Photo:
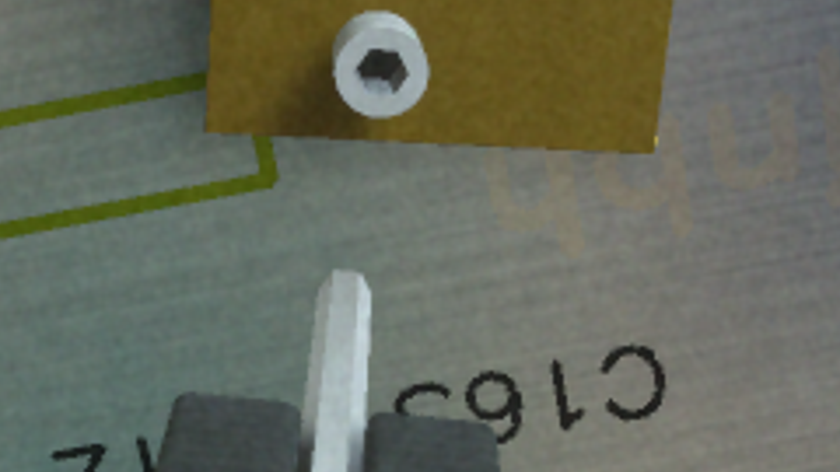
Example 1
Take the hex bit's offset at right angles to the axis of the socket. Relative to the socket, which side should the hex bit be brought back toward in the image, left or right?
Right
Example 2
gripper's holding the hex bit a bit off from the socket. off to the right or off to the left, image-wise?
to the left
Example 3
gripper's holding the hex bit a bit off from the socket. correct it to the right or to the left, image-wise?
to the right
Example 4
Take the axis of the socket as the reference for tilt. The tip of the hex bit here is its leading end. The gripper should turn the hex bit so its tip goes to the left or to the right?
So the tip goes to the left.
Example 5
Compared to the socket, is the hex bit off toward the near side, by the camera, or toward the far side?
Toward the far side, 15.2 mm.
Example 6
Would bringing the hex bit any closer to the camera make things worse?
No
